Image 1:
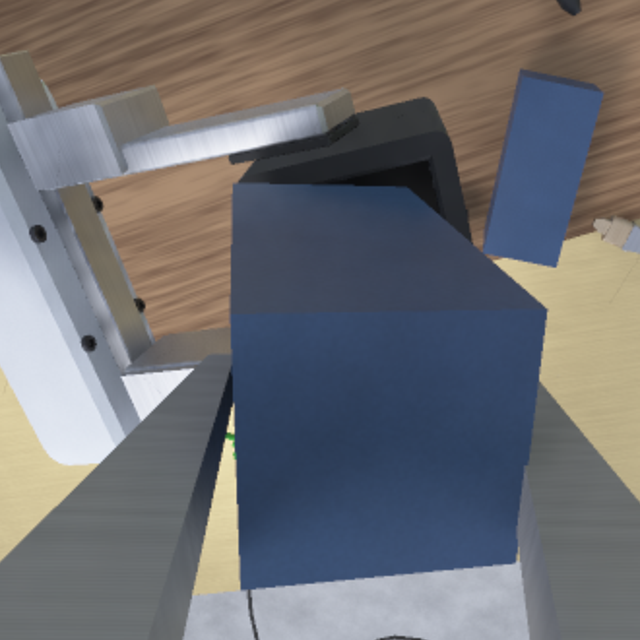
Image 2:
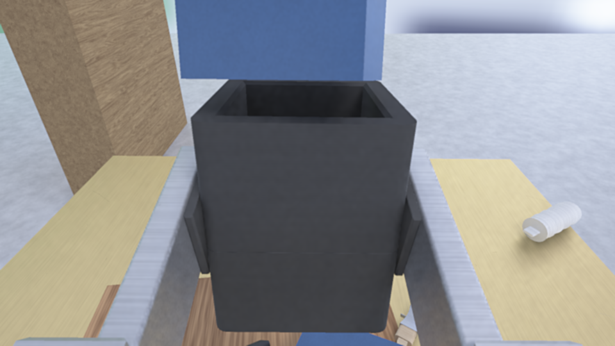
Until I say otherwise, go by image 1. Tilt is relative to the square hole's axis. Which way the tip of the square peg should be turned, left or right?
It should be turned to the right.
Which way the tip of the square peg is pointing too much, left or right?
It points too much to the left.
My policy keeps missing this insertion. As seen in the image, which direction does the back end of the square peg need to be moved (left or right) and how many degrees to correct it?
Left, 9.5 degrees
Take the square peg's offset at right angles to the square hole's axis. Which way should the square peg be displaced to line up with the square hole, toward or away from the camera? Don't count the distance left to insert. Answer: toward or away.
toward
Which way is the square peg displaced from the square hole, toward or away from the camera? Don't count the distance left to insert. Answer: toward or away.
away
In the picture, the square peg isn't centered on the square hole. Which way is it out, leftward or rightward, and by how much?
Leftward, 10.2 mm
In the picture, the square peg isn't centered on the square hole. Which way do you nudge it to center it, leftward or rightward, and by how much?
Rightward, 10.2 mm
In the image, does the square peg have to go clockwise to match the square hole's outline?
No.
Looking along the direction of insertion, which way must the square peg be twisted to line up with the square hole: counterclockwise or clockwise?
counterclockwise
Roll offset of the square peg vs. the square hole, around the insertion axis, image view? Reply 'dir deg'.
cw 16.7
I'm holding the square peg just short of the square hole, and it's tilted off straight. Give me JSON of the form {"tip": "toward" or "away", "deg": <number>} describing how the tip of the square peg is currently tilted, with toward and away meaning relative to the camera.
{"tip": "away", "deg": 4.6}
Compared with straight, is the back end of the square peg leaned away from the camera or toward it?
Toward the camera
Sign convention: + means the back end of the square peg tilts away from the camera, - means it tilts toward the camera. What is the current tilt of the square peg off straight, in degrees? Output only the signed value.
-4.6
